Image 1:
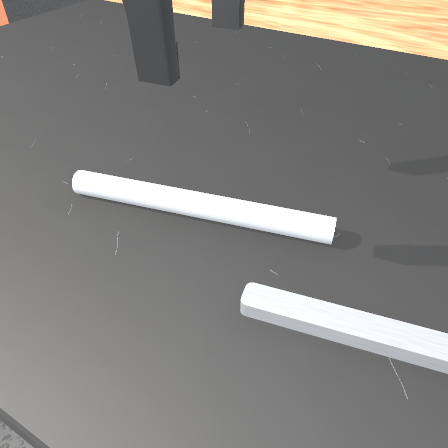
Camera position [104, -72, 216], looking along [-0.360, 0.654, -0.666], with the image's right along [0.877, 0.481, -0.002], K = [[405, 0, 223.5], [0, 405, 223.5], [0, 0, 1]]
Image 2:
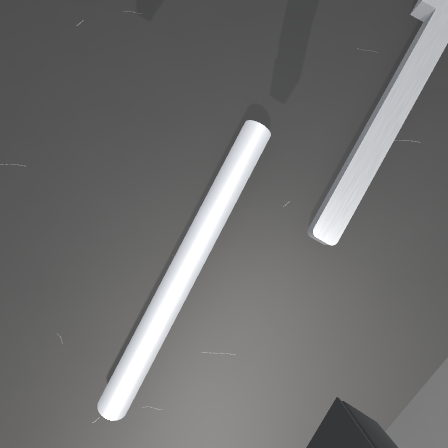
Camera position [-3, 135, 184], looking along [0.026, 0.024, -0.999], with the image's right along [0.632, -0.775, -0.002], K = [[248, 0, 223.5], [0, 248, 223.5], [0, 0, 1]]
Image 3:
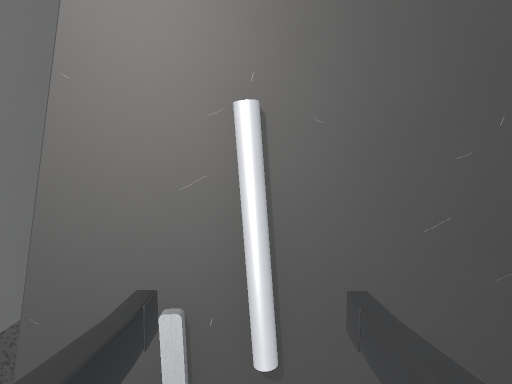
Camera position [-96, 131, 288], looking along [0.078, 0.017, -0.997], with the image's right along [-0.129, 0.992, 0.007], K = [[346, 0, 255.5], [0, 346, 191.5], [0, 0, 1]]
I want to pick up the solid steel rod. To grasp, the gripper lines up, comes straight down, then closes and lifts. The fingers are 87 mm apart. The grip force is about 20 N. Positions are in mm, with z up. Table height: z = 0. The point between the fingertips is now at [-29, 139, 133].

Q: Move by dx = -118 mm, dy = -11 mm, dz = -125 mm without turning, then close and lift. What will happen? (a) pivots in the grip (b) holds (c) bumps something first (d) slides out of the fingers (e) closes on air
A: a
